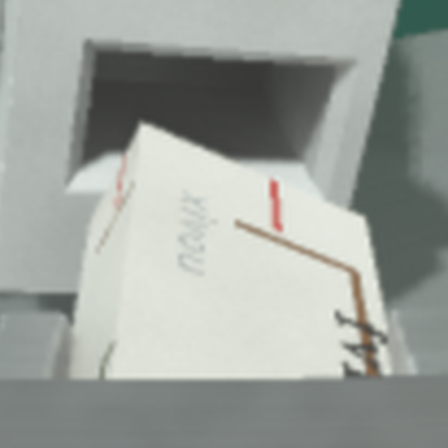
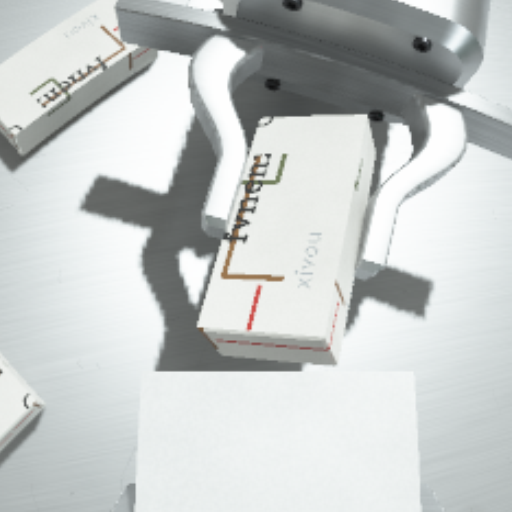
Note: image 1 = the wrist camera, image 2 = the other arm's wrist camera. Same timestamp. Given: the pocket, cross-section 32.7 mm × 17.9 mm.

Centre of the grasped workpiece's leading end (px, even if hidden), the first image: (227, 217)
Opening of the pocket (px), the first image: (212, 125)
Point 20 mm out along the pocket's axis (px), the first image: (248, 201)
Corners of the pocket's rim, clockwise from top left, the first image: (98, 55), (342, 72), (315, 188), (81, 178)
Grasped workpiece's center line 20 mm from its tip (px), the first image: (229, 313)
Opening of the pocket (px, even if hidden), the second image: (266, 401)
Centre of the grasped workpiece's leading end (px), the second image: (267, 348)
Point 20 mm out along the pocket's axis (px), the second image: (267, 314)
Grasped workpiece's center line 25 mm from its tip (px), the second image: (289, 255)
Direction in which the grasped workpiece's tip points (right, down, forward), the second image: [-0.21, 0.92, -0.33]
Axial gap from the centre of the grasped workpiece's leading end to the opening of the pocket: 13.9 mm
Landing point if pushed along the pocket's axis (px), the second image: (267, 408)
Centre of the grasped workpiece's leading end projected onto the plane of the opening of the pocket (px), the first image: (205, 163)
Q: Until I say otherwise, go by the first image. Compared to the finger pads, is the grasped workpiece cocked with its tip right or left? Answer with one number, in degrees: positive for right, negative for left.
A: 0
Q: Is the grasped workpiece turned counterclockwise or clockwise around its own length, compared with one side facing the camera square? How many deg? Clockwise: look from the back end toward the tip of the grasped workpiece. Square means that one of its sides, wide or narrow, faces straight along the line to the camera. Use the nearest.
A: Clockwise, 27 degrees
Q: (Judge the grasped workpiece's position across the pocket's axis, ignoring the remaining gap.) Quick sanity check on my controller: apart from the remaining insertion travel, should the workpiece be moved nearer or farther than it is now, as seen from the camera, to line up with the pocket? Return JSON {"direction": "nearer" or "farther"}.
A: {"direction": "nearer"}
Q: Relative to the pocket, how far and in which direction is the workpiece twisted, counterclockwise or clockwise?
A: It's twisted 17° clockwise.
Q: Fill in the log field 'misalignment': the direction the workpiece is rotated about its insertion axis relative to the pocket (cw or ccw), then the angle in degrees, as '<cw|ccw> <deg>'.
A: cw 17
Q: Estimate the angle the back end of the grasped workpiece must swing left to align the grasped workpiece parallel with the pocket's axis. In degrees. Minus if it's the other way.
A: -12
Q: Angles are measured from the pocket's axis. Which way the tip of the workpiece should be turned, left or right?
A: It should be turned to the left.
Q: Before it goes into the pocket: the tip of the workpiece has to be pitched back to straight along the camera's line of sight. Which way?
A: Toward the lens
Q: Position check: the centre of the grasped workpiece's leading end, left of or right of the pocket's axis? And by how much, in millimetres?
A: Left, 2.9 mm
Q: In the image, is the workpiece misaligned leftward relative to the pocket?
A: Yes
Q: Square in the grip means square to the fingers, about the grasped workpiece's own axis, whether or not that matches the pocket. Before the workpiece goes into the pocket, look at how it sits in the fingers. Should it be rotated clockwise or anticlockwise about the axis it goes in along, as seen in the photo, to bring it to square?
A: It should be rotated anticlockwise.
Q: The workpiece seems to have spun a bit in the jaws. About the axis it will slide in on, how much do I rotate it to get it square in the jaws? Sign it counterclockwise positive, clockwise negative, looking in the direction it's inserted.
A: 27°
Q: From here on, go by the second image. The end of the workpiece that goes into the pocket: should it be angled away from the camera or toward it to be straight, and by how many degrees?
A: Away from the camera, 2°
